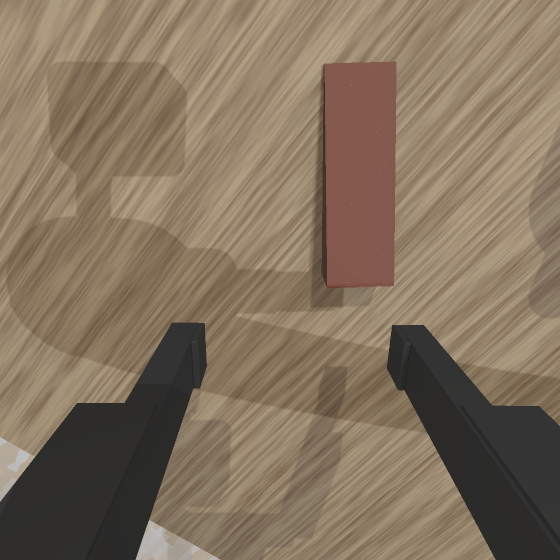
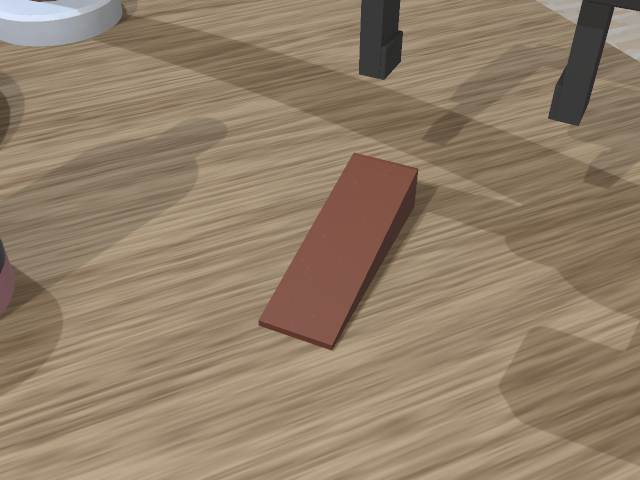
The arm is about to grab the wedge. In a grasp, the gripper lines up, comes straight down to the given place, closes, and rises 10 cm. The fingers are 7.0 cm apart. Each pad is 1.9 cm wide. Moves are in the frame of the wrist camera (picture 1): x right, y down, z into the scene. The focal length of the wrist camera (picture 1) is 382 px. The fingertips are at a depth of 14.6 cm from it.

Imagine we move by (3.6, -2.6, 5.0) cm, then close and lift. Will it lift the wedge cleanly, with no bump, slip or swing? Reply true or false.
true
